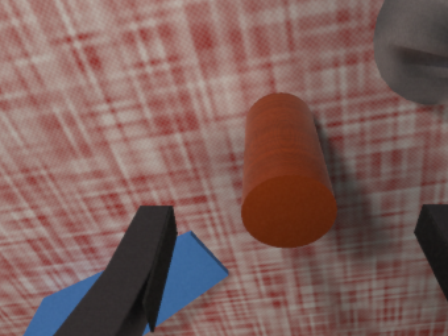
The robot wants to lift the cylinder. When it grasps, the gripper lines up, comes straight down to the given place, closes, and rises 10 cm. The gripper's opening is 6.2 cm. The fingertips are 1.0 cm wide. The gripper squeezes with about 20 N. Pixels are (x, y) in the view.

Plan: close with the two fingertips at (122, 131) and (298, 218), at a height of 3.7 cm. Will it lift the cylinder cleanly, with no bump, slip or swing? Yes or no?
No
